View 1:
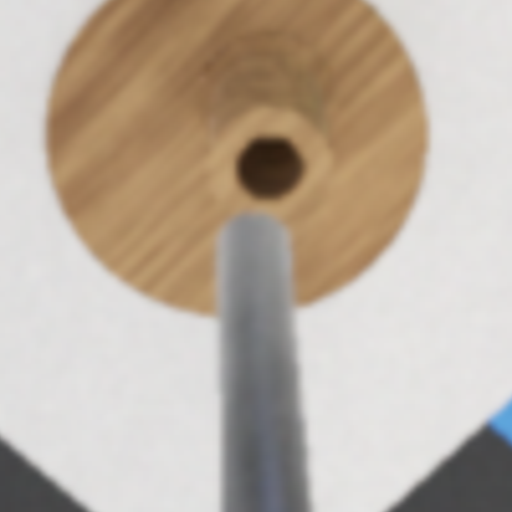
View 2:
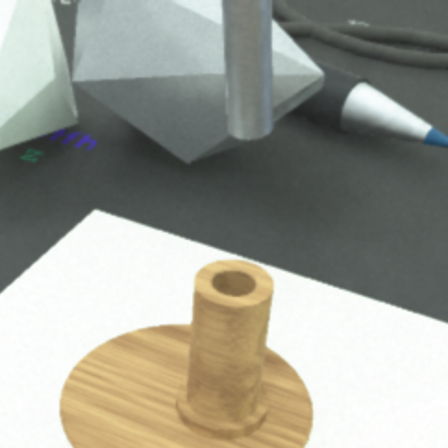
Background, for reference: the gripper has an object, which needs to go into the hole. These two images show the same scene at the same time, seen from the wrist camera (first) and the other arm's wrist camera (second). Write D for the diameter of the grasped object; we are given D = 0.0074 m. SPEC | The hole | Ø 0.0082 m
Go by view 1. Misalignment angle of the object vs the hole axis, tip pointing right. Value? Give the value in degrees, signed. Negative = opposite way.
-1
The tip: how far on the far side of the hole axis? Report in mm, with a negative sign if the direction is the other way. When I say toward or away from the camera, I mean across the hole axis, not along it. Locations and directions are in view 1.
-1.1
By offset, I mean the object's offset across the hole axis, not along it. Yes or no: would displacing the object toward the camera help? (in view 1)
No
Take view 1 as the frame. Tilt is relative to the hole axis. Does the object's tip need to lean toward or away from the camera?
It needs to lean away from the camera.
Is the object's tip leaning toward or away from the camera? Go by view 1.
It's leaning toward the camera.
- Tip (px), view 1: (253, 244)
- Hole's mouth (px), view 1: (270, 168)
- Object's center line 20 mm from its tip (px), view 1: (258, 346)
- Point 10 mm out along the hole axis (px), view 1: (271, 194)
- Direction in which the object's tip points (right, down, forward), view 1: [-0.08, -0.45, 0.89]
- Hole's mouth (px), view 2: (234, 282)
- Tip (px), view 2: (250, 127)
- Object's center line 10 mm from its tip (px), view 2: (248, 69)
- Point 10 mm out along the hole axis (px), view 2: (238, 235)
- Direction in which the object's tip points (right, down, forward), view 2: [0.10, 0.65, 0.75]
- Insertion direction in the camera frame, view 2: [-0.03, 0.70, 0.72]
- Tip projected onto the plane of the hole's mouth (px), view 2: (235, 275)
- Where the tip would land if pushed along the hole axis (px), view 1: (253, 159)
